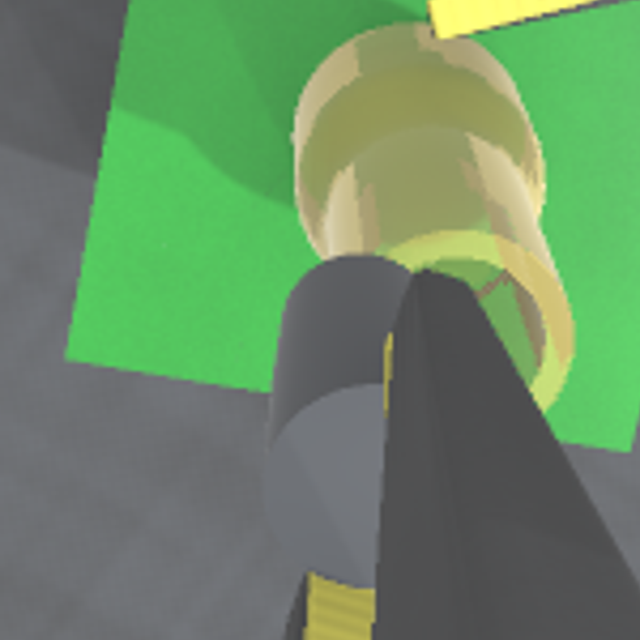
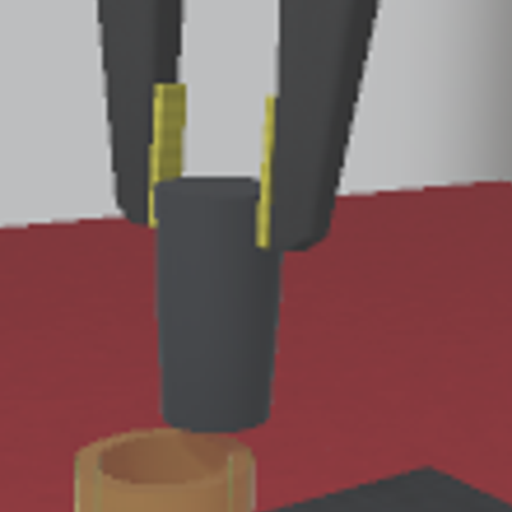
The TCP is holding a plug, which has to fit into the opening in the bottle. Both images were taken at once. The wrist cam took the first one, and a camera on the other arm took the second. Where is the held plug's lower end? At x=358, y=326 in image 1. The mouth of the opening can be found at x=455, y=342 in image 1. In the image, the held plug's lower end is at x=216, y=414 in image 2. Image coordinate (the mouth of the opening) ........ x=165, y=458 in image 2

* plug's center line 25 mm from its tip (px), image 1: x=372, y=464
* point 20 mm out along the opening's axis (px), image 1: x=479, y=448
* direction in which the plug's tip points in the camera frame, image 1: [-0.05, -0.23, 0.97]
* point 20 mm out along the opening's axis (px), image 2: x=167, y=293
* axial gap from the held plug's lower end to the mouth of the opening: 3.0 mm
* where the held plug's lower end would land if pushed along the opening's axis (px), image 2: x=215, y=437
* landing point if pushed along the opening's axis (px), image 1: x=357, y=313

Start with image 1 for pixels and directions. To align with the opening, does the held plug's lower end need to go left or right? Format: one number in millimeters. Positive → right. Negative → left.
8.0

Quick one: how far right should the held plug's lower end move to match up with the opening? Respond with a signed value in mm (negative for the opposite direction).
8.0

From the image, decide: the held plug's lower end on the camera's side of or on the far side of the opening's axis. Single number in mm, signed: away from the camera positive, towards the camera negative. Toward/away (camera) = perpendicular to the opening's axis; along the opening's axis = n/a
-4.2

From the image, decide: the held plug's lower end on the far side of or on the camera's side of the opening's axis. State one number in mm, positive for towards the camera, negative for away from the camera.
4.2

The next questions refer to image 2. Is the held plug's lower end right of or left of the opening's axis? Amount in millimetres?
right, 6.0 mm

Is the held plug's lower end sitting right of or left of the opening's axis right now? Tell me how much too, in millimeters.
right, 6.0 mm
